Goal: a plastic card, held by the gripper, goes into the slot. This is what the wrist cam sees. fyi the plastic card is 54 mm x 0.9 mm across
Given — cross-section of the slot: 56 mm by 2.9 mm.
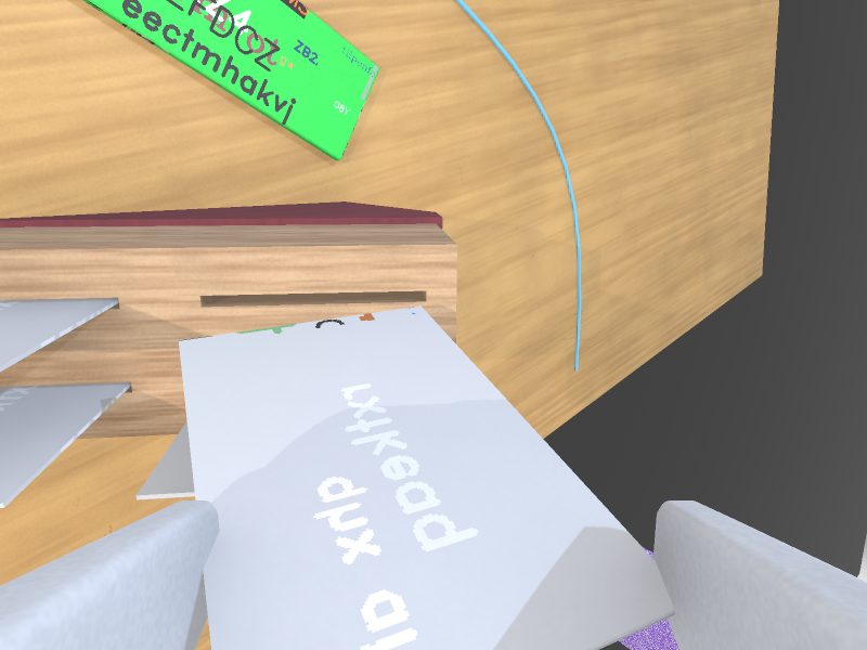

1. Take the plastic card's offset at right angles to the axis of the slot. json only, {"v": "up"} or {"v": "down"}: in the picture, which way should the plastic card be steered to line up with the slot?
{"v": "up"}
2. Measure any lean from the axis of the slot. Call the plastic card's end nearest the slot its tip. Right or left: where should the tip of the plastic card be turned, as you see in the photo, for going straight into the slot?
right
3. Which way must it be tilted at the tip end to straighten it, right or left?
right
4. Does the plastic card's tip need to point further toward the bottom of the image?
Yes
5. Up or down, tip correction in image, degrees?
Down 12.1°
